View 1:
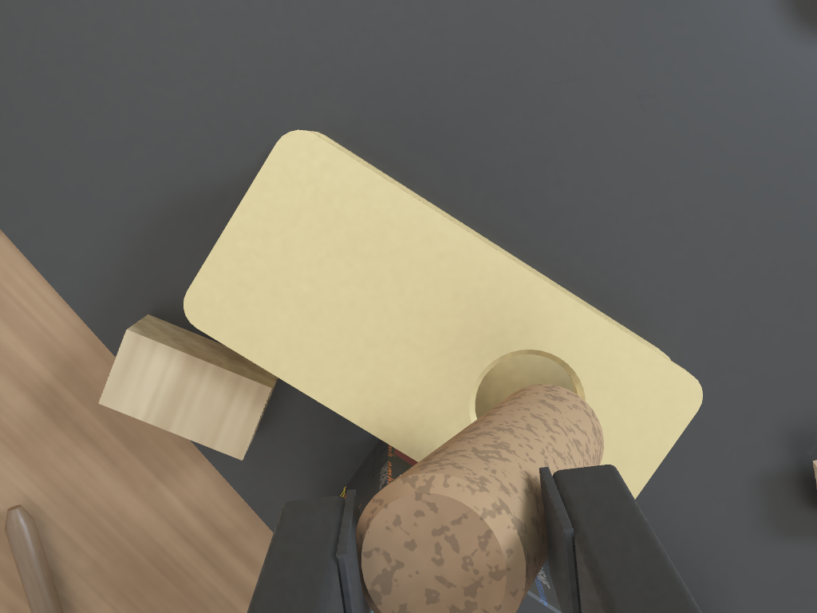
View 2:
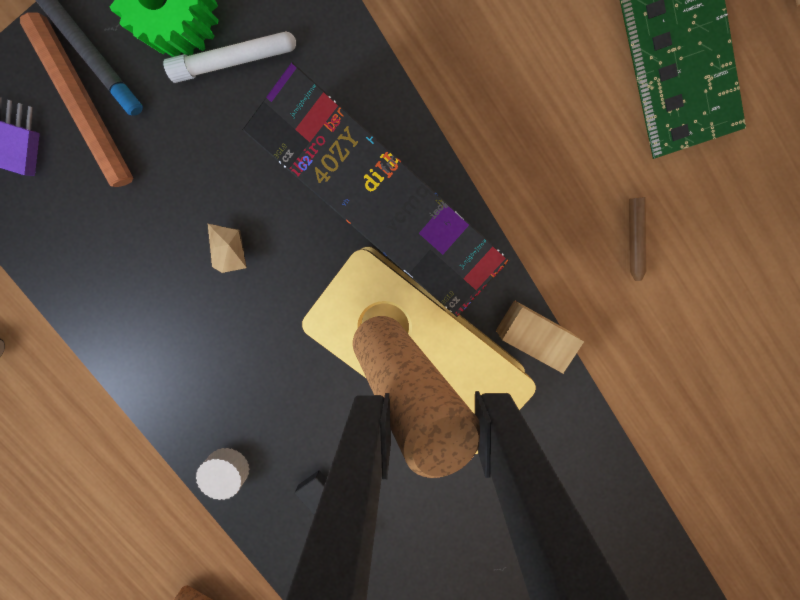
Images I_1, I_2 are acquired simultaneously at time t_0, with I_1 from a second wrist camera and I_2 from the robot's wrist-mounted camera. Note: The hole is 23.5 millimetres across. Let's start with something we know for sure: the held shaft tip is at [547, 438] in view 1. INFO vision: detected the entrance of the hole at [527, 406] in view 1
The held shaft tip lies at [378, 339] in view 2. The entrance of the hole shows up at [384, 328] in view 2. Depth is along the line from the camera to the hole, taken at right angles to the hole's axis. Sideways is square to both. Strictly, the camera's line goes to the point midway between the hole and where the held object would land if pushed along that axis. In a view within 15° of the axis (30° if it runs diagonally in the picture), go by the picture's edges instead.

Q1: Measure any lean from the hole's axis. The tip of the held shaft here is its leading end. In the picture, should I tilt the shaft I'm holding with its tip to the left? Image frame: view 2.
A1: No
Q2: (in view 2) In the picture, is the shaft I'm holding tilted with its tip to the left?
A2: Yes
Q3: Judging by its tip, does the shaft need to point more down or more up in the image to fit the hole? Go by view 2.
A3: down
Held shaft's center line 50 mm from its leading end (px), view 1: [486, 507]
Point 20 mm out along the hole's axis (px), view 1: [541, 433]
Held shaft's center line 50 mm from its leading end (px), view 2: [414, 397]
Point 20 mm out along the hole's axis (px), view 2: [380, 339]
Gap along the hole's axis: 22 mm
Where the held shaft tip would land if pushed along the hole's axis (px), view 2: [382, 327]
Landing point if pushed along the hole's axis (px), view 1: [531, 408]
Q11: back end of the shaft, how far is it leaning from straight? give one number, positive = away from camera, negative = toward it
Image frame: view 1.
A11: -14°
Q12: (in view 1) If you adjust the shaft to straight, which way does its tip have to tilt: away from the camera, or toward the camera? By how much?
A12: Toward the camera, 14 degrees
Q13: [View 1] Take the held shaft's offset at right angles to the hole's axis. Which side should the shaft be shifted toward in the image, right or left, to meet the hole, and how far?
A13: Left, 1 mm
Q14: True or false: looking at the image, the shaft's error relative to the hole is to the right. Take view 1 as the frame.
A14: True
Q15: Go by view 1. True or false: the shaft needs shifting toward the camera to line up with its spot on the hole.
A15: True
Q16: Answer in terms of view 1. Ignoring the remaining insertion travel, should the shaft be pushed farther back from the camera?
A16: No.
